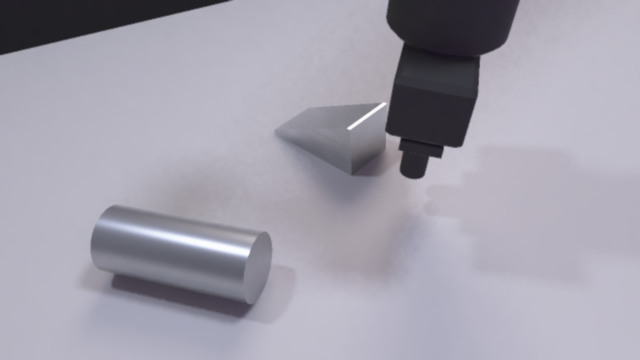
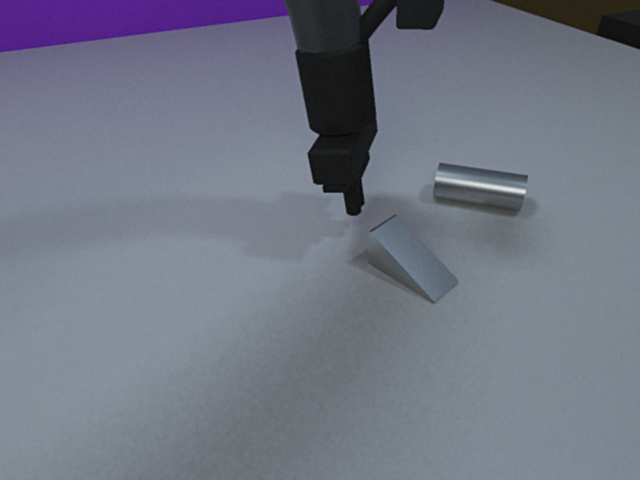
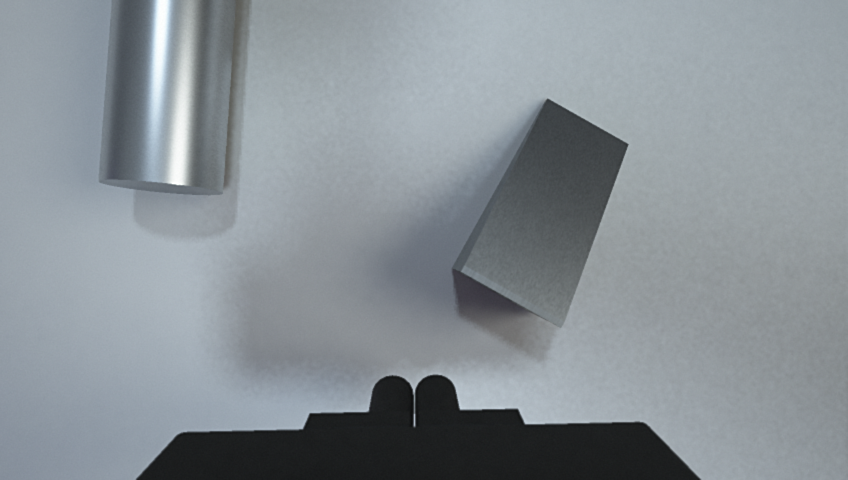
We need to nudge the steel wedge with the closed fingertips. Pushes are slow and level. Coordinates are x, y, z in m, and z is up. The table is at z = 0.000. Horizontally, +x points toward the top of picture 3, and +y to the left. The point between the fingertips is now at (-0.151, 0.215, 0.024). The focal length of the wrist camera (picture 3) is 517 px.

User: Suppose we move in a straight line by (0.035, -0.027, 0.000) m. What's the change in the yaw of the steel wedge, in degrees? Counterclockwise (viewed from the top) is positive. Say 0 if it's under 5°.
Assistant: 0

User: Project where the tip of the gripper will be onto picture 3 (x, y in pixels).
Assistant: (502, 277)

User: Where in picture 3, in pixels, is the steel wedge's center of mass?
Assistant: (533, 228)
